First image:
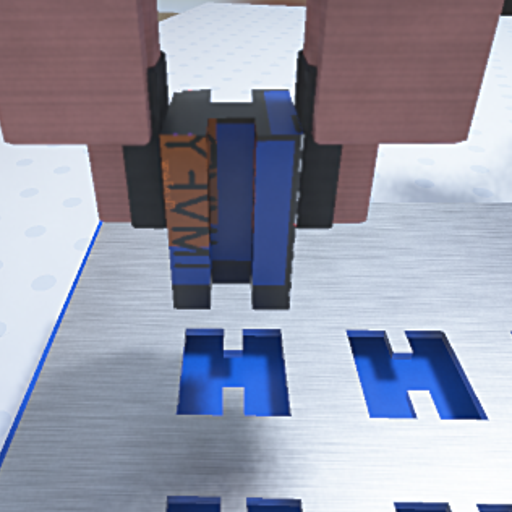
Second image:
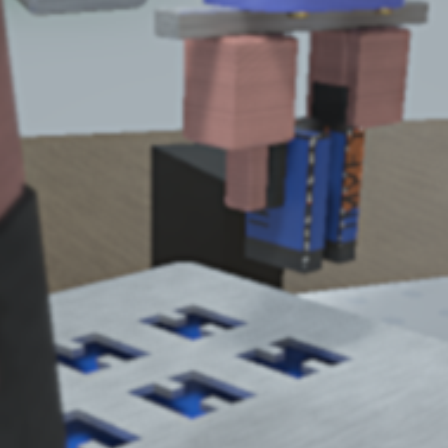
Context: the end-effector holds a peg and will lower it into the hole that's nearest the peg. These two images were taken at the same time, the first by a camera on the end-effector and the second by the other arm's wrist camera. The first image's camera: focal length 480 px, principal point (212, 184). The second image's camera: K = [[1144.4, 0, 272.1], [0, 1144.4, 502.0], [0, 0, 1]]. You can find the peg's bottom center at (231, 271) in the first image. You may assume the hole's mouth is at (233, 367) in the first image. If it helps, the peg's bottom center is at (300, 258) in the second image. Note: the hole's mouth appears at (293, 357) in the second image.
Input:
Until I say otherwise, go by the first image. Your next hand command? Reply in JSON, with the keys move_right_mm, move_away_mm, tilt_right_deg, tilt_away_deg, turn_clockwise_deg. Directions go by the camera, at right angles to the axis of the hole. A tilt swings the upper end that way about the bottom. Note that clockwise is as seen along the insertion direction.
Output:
{"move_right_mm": 0.4, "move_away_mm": -0.1, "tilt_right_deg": 0, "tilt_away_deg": 0, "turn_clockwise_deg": 0}
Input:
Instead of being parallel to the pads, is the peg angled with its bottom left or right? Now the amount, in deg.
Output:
0 deg
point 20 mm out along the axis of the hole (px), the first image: (233, 305)
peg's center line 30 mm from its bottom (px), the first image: (231, 139)
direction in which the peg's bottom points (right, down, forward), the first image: [0.02, 0.87, 0.49]
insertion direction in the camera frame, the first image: [0.02, 0.87, 0.49]
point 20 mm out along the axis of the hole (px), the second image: (297, 290)
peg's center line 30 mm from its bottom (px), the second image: (306, 147)
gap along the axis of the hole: 29.1 mm
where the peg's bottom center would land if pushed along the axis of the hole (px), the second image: (294, 357)
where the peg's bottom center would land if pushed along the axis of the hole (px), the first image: (231, 367)
